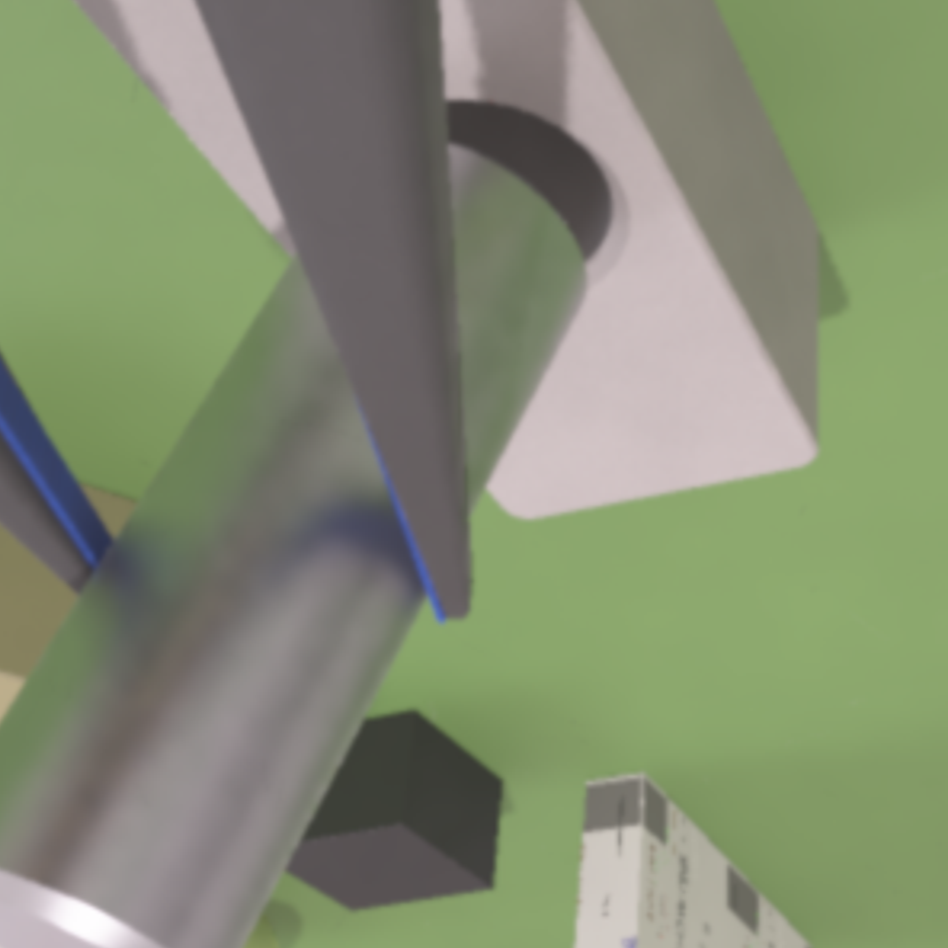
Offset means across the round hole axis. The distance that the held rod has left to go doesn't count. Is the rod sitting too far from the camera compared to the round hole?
No
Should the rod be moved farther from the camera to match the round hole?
Yes
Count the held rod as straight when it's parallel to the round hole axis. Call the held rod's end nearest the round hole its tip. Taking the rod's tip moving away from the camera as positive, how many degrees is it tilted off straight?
-5°
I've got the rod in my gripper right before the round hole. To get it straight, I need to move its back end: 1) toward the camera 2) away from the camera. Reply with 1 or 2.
1
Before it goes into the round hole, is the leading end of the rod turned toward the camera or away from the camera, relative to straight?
toward
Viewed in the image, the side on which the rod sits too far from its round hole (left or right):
Left
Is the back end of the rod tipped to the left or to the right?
left
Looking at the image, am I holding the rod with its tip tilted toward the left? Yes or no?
No
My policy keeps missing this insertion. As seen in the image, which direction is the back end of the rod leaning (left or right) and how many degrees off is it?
Left, 19 degrees
